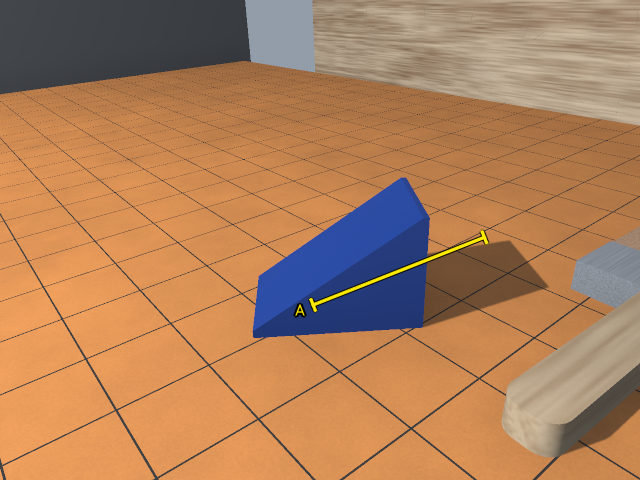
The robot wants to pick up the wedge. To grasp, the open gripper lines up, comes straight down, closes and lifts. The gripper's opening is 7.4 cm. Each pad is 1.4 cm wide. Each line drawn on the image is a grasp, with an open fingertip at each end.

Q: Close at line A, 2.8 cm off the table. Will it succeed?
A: No.
